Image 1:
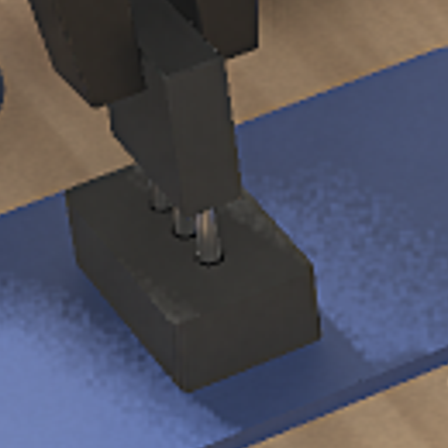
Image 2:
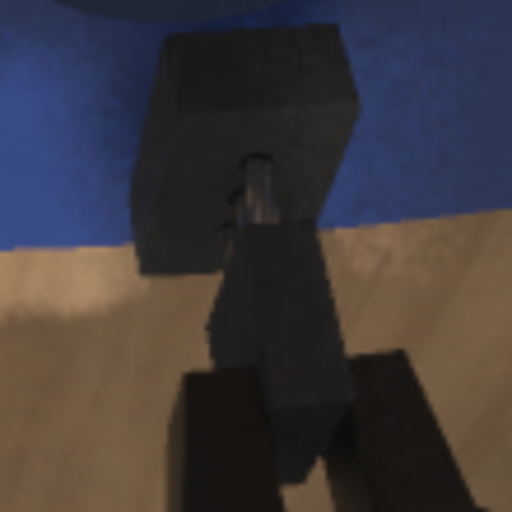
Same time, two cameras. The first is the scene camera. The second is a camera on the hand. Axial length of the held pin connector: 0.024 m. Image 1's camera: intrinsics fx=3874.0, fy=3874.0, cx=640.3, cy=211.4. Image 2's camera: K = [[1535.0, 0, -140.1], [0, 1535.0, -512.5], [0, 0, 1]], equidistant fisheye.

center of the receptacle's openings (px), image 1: [187, 229]
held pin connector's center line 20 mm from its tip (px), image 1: [161, 60]
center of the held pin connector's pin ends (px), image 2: [243, 199]
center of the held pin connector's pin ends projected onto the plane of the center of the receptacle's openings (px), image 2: [242, 198]
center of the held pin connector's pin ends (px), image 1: [186, 229]
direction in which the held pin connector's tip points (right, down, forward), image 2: [0.00, -0.50, 0.87]
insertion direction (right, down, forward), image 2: [0.00, -0.50, 0.87]
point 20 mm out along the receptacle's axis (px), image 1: [162, 60]
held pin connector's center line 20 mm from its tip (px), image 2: [283, 405]
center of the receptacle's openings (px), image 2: [244, 197]
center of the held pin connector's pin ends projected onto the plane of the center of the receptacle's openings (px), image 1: [186, 230]
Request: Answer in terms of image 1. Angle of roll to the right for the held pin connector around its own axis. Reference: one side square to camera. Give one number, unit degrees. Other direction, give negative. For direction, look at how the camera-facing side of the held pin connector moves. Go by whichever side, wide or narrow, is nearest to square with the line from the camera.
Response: 21
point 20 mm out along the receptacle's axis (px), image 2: [285, 402]
